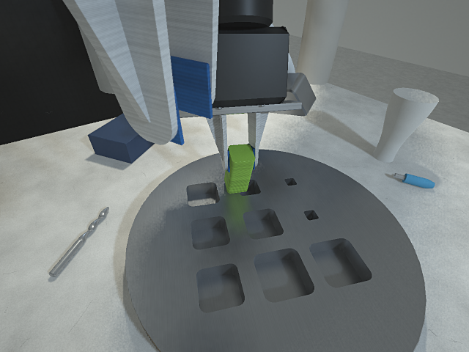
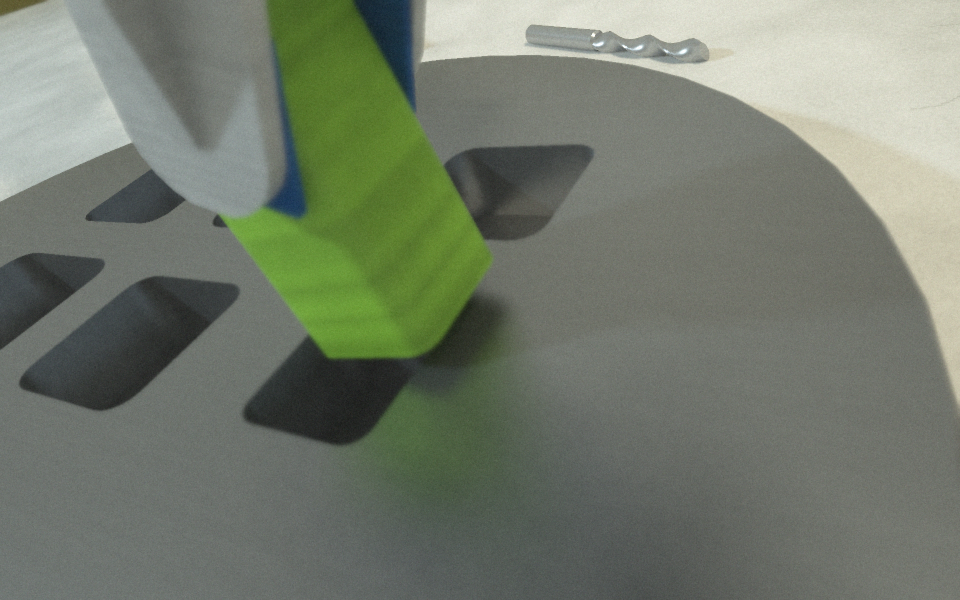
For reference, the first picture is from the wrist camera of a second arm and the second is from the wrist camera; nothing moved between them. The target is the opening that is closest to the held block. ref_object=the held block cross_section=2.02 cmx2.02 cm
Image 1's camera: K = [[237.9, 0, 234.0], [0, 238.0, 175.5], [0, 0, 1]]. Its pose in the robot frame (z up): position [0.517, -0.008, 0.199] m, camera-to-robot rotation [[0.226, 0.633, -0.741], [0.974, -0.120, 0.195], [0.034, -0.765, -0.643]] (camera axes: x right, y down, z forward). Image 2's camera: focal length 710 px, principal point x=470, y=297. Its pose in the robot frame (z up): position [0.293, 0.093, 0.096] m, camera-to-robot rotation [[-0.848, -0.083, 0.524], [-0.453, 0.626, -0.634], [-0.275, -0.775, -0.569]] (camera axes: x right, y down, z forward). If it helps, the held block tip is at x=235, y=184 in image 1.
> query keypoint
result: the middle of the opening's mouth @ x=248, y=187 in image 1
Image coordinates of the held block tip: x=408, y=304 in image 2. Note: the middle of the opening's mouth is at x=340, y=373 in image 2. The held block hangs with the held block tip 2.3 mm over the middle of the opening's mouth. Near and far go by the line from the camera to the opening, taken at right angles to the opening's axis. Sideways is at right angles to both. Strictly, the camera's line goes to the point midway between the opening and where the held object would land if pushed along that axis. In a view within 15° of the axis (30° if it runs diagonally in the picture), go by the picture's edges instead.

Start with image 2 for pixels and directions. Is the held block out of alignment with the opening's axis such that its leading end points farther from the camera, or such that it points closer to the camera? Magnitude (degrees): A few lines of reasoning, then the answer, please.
If it were straight, the held block would be seen about 57° from end-on
It's seen about 63° from end-on
Its tail end leans 63 - 57 = 6° farther from the camera, so its leading end points closer to the camera
Answer: Closer, 6°
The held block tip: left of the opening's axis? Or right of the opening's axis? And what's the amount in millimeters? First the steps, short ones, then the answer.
Leading end at x=408, y=304, opening at x=340, y=373
Gap along the axis ≈ 2.3 mm
Pushed straight in, it lands at x=414, y=317
Its miss has a component of 91.0 px right
Scale that way ≈ 7.66 px/mm
Offset = 91.0 / 7.66 = 11.9 mm
Answer: Right, 11.9 mm
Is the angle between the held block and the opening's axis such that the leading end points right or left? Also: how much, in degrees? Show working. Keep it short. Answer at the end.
Leading end at x=408, y=304
20 mm back along its center line: x=327, y=179
If it were straight, that would be at x=353, y=173
The difference has a component of 25.0 px left
At about 8.44 px/mm, that's 25.0 / 8.44 = 3.0 mm
Its tail end leans asin(3.0 / 20) = 9° that way, so its leading end points right
Answer: Right, 9°
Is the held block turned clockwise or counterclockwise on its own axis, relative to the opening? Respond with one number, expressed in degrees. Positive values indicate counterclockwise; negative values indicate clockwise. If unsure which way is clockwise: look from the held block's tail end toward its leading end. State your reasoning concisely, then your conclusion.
Across its leading end, its midline runs from x=369, y=357 to x=443, y=257
Matched to the opening, that would run from x=369, y=357 to x=443, y=257
So it's rolled about 0°
Answer: 0
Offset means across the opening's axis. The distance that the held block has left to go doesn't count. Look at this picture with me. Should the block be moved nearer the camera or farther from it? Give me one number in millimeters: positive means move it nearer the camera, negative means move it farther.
+4.3 mm
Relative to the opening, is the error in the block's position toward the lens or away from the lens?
Away from the lens
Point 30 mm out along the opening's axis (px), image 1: x=250, y=163
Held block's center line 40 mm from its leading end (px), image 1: x=241, y=155
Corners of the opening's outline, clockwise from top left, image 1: x=235, y=181, x=255, y=179, x=261, y=193, x=240, y=196
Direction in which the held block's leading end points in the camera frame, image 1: [-0.11, 0.64, 0.76]
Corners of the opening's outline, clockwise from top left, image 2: x=327, y=313, x=446, y=328, x=357, y=451, x=231, y=419
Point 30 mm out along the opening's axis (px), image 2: x=230, y=167
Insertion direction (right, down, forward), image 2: [0.28, 0.78, 0.57]
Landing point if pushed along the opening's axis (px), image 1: x=235, y=186
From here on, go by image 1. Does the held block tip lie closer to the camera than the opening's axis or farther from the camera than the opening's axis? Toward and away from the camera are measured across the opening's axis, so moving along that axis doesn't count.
Farther
